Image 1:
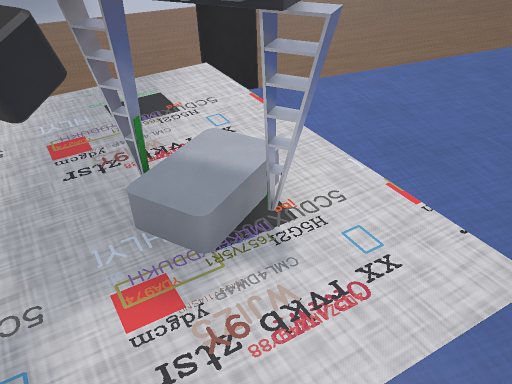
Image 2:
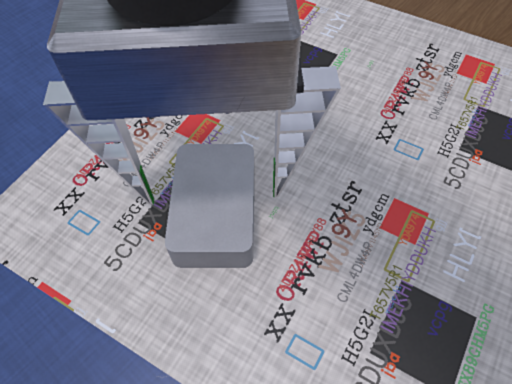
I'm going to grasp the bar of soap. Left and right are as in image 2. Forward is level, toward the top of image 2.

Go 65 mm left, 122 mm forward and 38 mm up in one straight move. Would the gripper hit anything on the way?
Yes.
